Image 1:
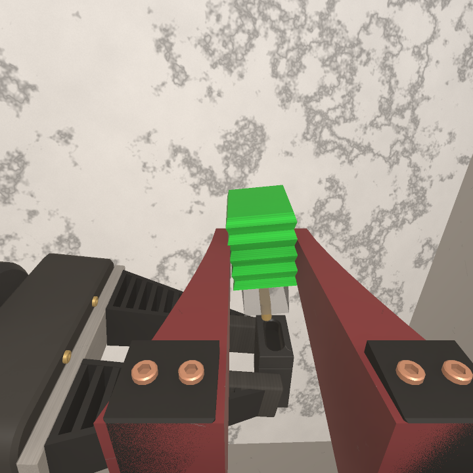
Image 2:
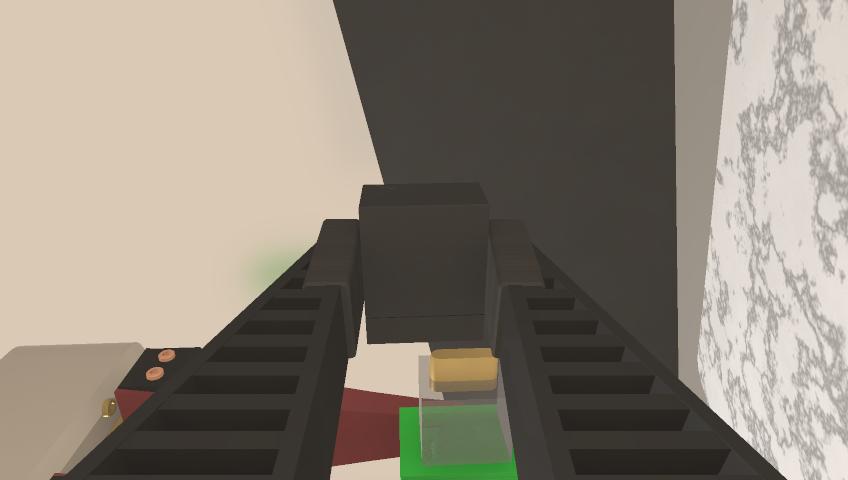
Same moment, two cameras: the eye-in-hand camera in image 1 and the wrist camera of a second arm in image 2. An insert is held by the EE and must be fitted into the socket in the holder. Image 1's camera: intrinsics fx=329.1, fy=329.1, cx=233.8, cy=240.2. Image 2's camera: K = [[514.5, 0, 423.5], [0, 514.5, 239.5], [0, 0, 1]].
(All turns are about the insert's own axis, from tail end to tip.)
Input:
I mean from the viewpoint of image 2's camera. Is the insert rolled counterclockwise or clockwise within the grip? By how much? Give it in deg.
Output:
0°
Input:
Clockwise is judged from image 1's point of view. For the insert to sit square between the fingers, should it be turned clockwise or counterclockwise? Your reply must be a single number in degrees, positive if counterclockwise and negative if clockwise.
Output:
0
